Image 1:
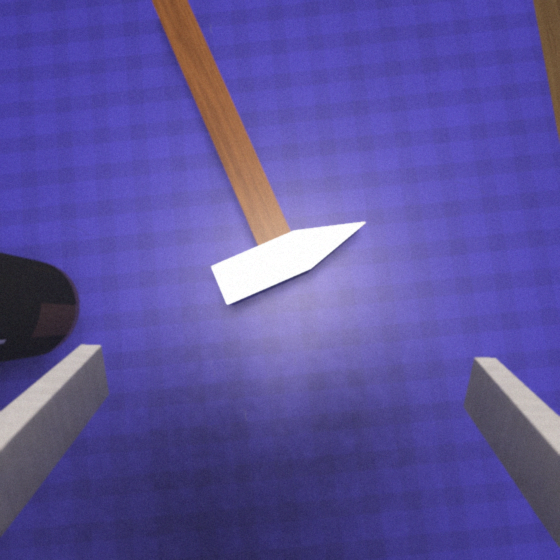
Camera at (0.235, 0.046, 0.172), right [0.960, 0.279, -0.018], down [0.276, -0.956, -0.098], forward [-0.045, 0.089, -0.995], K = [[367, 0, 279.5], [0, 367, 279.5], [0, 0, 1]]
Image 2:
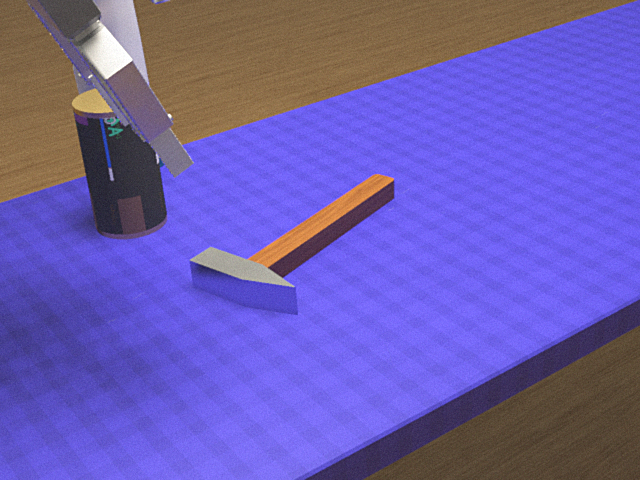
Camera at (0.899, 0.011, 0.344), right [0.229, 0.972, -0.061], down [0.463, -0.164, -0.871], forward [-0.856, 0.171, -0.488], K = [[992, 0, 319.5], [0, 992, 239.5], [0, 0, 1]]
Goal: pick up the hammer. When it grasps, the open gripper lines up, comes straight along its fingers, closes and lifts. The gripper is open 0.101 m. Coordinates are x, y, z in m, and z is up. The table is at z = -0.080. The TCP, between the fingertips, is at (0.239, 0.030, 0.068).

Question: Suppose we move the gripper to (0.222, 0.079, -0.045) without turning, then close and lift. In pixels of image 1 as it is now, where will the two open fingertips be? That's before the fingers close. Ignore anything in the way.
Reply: (198, 255) and (366, 260)

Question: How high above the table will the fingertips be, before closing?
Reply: 0.035 m

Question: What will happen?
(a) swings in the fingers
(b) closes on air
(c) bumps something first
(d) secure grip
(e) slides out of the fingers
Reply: b
